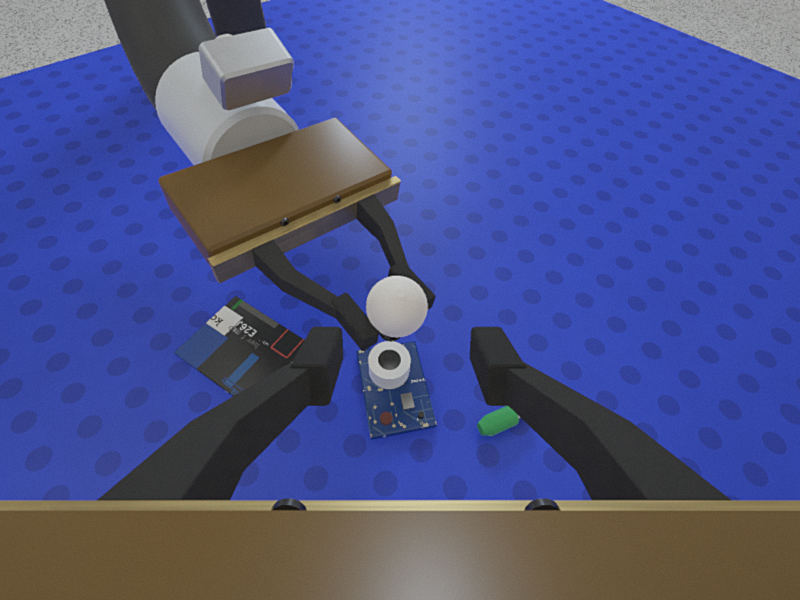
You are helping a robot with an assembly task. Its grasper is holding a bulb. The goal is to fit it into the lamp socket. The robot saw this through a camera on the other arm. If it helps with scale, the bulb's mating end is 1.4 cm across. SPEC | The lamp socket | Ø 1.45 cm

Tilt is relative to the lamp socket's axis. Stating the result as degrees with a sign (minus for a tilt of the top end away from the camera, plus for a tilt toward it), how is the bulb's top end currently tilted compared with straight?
+8°

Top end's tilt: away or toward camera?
toward

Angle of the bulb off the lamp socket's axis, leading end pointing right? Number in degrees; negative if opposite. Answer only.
-5

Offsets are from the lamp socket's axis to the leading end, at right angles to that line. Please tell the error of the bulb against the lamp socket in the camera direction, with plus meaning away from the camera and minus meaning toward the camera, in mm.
+1 mm

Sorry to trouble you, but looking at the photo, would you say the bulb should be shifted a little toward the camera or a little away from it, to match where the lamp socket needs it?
toward
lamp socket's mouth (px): (389,359)
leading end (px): (390,330)
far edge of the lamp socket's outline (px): (389,349)
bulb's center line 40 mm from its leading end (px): (398,299)
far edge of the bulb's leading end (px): (390,319)
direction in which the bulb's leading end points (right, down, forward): [-0.12, 0.44, 0.89]
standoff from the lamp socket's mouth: 33 mm
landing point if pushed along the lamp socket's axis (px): (389,357)
